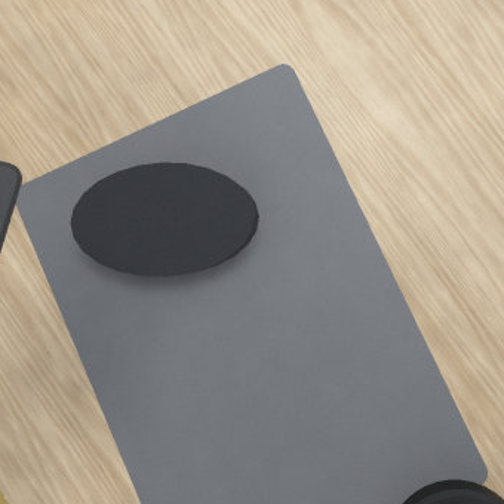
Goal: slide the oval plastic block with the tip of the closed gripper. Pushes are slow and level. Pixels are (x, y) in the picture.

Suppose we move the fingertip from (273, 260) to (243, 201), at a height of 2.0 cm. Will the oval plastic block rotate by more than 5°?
Yes
